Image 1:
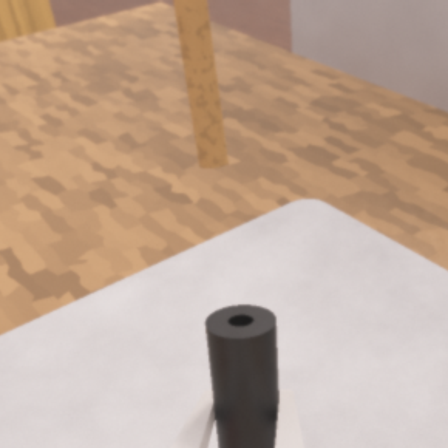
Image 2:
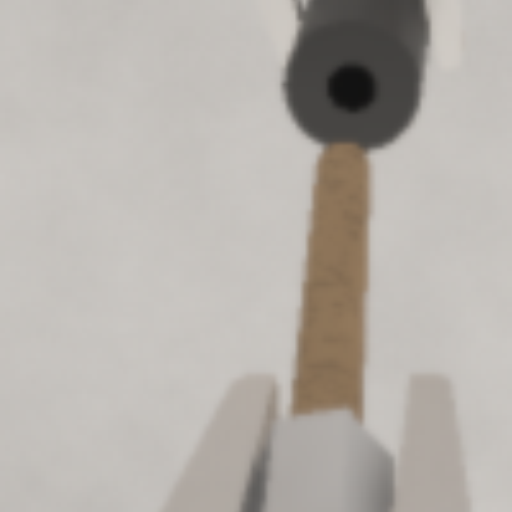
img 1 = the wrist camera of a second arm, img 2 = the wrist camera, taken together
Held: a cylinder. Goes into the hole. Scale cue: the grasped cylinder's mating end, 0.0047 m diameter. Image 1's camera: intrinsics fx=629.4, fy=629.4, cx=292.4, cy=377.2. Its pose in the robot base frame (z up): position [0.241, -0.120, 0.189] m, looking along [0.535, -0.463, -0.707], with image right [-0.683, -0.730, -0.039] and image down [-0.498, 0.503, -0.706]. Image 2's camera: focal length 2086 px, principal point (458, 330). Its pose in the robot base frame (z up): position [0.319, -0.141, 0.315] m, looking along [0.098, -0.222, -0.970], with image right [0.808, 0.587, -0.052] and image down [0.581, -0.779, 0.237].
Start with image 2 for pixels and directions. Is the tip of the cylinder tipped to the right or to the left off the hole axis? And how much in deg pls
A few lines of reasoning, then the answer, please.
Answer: Tip at (343, 168)
50 mm back along its center line: (324, 447)
If it were straight, that would be at (277, 458)
The difference has a component of 42.5 px to the right
At about 16.12 px/mm, that's 42.5 / 16.12 = 2.6 mm
Its rear end leans asin(2.6 / 50) = 3° that way, so its tip points to the left
Final answer: left, 3 deg
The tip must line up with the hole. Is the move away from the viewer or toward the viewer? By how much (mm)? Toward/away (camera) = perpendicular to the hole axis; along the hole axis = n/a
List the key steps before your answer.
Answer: Image 2: tip at (343, 168), hole at (352, 88)
Image 1: tip at (213, 164), hole at (240, 320)
Let g be the gap along the axis, d the offset away from image 2's camera, and s the offset to the right in image 2
s ≈ 0.9 mm
In image 2 it looks 6.7 mm out along the axis: 0.33 g + 0.94 d - 0.01 s = 6.7
In image 1 it looks 25.1 mm out along the axis: 0.88 g + 0.4 d + 0.24 s = 25.1
Solving: g = 29.8 mm, d = -3.3 mm
Final answer: away, 3.3 mm
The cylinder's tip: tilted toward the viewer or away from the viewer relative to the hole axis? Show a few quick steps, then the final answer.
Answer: If it were straight, the cylinder would be seen about 22° from end-on
It's seen about 20° from end-on
Its rear end leans 22 - 20 = 2° toward the viewer, so its tip points away from the viewer
Final answer: away
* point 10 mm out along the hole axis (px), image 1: (237, 271)
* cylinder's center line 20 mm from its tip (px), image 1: (193, 21)
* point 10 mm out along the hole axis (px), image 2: (343, 123)
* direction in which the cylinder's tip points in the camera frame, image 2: [-0.03, -0.42, 0.91]
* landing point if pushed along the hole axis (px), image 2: (368, 57)
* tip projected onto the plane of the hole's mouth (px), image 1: (227, 327)
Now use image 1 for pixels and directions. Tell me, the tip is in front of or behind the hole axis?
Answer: in front
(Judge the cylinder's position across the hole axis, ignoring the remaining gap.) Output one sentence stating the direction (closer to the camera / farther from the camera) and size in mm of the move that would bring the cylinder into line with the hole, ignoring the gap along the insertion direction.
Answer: Move it 2.4 mm farther from the camera.
